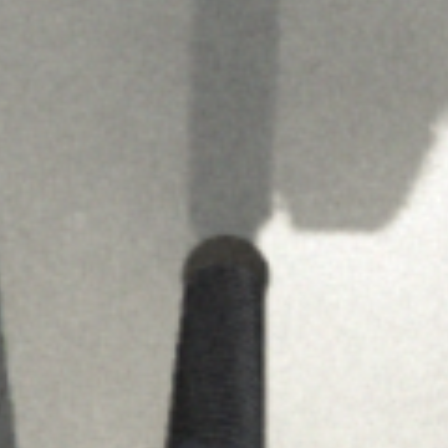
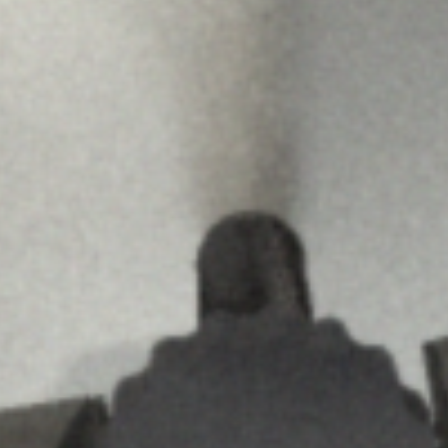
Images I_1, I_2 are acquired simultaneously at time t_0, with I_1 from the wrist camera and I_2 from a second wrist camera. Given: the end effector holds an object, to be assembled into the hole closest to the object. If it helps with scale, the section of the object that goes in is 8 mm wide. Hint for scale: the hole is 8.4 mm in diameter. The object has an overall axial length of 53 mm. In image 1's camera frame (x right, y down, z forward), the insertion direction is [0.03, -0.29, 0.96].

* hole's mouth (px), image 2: [251, 264]
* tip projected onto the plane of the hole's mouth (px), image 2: [250, 253]
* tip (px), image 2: [251, 263]
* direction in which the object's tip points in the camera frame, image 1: [0.03, -0.29, 0.96]
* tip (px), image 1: [224, 299]
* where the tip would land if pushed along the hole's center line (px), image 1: [225, 286]
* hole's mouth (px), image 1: [226, 277]

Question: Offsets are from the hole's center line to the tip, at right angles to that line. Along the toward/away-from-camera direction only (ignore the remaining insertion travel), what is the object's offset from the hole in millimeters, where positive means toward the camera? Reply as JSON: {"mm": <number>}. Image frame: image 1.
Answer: {"mm": -1}

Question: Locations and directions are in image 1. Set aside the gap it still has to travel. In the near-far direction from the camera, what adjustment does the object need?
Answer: Move it nearer the camera.
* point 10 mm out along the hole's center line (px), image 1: [223, 320]

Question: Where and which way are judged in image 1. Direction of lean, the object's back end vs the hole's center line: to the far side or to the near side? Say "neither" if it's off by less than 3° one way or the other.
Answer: neither
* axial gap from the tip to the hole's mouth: 3 mm
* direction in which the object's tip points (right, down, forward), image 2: [-0.02, -0.15, 0.99]
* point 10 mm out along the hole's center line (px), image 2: [253, 299]
